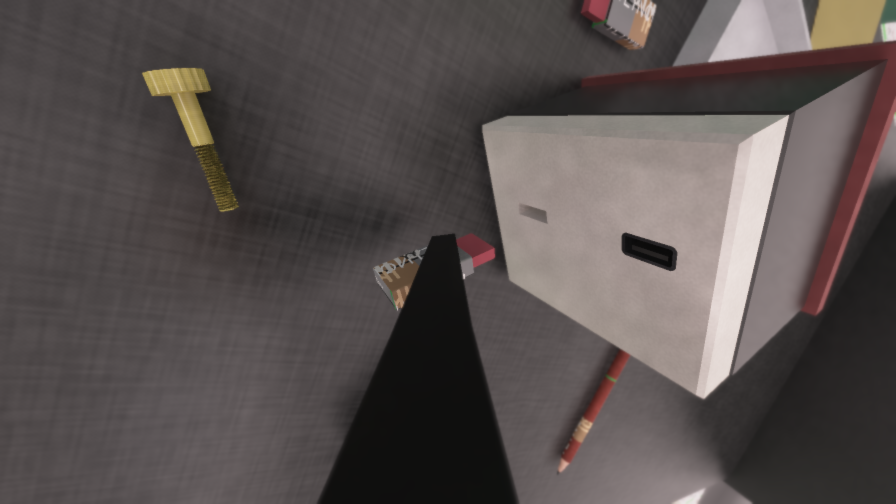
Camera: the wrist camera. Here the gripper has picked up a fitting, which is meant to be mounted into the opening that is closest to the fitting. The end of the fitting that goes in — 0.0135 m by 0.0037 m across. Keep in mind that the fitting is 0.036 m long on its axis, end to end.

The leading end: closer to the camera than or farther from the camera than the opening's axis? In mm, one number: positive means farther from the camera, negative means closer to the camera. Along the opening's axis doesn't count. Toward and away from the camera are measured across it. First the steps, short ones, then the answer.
Leading end at (483, 244), opening at (532, 212)
Gap along the axis ≈ 22.1 mm
Pushed straight in, it lands at (532, 219)
Its miss has a component of 2.4 px farther from the camera
Scale that way ≈ 1.65 px/mm
Offset = 2.4 / 1.65 = 1.5 mm
So: 1.5
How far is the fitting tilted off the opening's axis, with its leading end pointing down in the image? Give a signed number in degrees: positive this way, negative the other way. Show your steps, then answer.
Leading end at (483, 244)
30 mm back along its center line: (403, 280)
If it were straight, that would be at (404, 284)
The difference has a component of 5.0 px up in the image
At about 3.25 px/mm, that's 5.0 / 3.25 = 1.5 mm
Its back end leans asin(1.5 / 30) = 3° that way, so its leading end points down in the image
So: 3
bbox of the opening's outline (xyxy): [517, 202, 547, 224]
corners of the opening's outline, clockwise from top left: (517, 202), (546, 211), (547, 224), (519, 214)
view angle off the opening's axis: 55°
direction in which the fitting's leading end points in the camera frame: [0.86, -0.37, 0.36]
